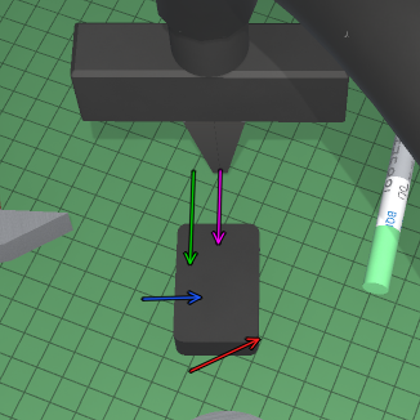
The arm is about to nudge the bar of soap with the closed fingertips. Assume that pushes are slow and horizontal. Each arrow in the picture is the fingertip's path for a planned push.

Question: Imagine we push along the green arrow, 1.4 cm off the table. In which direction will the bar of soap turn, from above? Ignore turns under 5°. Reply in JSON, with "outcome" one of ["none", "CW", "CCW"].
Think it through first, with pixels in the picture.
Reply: The push goes from (193, 171) to (190, 263).
In the picture, it goes mostly down.
The center of mass is at (217, 288).
The push's line passes left of the center of mass.
Pushing down, left of the center of mass, turns it counterclockwise.
Answer: {"outcome": "CCW"}
